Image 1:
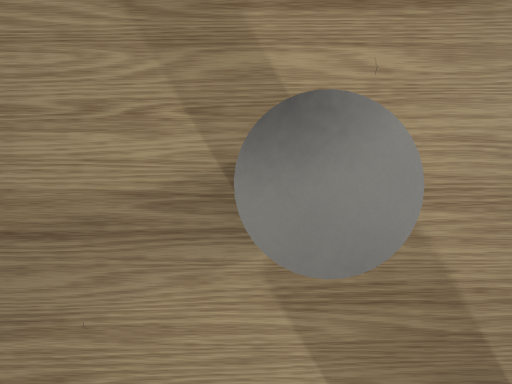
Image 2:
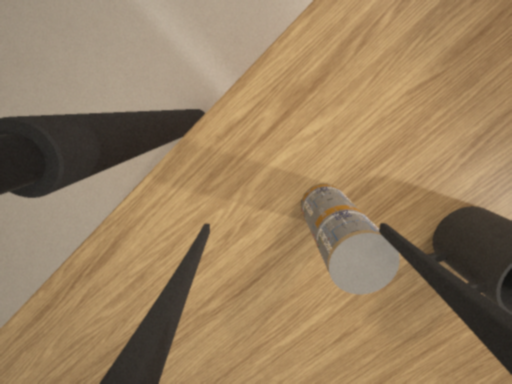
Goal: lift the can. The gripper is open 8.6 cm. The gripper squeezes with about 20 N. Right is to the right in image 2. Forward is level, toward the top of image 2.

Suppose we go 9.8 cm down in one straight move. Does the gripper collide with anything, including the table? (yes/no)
no
